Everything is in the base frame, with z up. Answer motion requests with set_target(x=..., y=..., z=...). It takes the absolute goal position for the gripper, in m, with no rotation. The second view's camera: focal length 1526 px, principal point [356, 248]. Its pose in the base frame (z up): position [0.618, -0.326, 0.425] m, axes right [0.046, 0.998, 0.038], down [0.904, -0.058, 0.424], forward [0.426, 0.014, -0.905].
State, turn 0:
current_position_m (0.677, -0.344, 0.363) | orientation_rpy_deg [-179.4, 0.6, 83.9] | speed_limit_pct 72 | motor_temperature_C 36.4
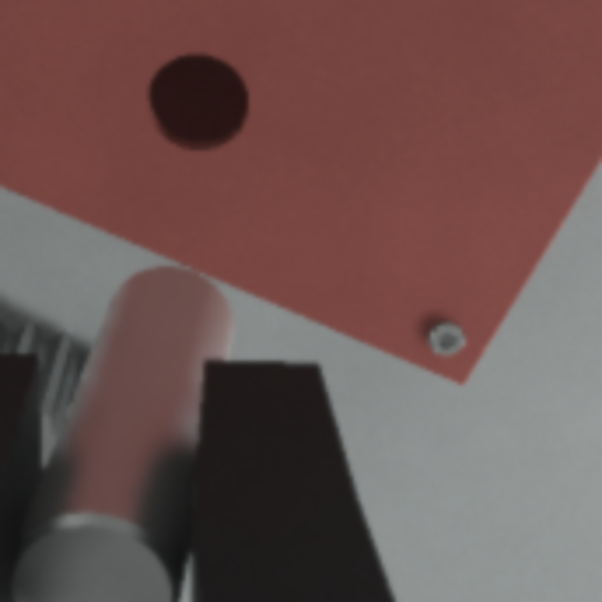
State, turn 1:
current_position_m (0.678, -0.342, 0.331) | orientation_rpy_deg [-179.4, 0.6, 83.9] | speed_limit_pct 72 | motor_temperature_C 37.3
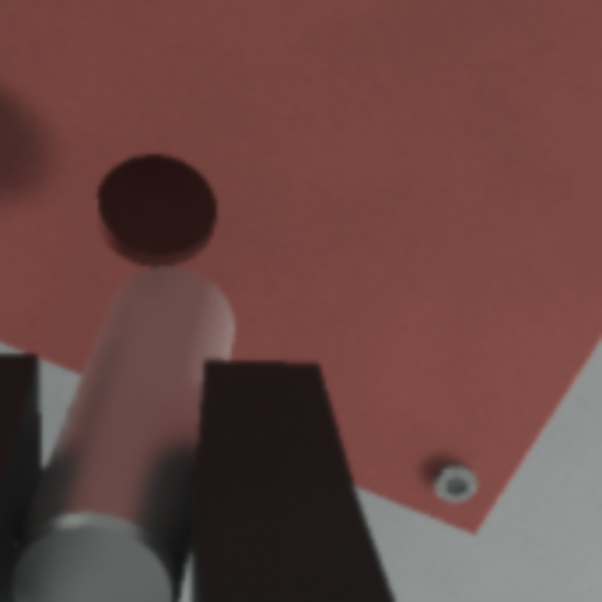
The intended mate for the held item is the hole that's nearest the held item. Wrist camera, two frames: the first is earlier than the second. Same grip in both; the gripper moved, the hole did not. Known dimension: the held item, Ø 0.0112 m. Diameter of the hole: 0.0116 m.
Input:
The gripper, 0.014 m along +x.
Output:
set_target(x=0.692, y=-0.342, z=0.331)

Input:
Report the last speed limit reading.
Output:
72%
